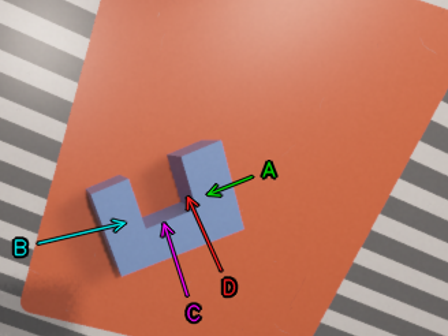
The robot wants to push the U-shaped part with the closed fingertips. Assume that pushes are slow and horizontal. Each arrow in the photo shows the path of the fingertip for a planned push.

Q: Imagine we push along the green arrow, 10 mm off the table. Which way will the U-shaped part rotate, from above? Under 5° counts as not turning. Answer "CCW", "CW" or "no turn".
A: no turn
